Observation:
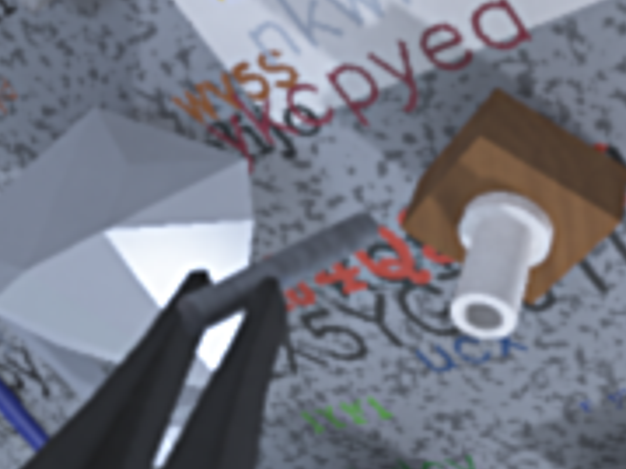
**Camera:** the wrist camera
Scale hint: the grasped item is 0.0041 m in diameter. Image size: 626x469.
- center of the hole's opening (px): (483, 316)
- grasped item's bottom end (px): (366, 227)
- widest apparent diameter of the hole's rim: 43 px
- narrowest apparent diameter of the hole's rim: 27 px
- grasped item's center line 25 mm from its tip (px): (208, 307)

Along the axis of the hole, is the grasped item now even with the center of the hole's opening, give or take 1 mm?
no
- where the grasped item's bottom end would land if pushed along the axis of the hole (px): (376, 202)
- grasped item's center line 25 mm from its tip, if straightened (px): (299, 399)

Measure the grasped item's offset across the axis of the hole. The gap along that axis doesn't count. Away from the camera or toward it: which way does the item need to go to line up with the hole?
away

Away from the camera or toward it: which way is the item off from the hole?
toward

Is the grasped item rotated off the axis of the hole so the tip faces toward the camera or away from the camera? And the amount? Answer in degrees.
away, 13.1°

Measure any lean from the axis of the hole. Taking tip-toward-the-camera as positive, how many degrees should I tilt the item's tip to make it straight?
13.1 degrees

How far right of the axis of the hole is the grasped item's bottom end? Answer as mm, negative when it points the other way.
-16.8

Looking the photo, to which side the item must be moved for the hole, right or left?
Right

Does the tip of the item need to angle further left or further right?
Further left
